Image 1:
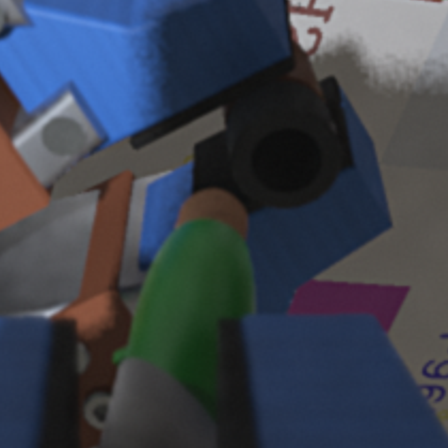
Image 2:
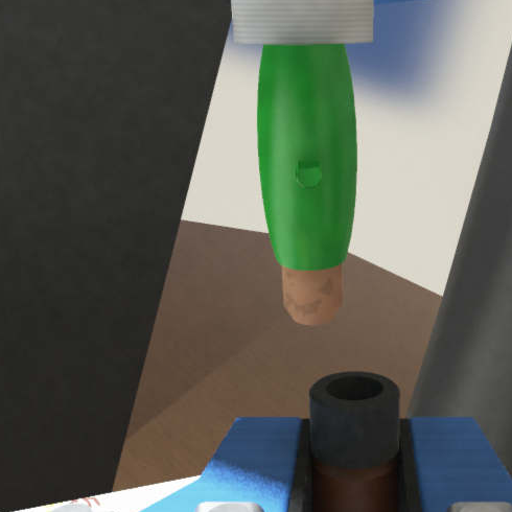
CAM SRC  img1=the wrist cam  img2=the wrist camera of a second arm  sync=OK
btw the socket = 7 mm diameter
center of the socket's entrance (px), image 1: (286, 160)
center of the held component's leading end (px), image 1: (214, 211)
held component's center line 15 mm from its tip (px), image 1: (195, 314)
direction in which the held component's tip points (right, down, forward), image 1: [0.16, -0.43, 0.89]
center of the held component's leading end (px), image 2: (313, 314)
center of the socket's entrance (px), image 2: (354, 387)
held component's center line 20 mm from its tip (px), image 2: (306, 123)
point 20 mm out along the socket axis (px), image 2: (353, 223)
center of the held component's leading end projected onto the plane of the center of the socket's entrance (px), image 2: (315, 412)
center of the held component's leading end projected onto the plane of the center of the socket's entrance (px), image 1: (208, 157)
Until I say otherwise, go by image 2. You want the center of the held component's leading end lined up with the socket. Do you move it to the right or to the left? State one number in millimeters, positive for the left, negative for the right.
-4
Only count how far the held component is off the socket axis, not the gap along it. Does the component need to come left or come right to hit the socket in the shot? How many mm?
Right, 4 mm
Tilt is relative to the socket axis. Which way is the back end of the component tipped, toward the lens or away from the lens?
Toward the lens
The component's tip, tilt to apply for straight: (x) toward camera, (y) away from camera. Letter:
x
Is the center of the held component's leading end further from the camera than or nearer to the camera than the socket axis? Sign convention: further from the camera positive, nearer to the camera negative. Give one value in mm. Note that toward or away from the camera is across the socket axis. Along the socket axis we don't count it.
-6
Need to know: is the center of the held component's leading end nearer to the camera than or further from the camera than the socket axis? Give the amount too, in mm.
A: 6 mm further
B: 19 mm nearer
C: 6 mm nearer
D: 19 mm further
C
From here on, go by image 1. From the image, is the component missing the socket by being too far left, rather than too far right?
Yes
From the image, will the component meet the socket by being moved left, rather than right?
No
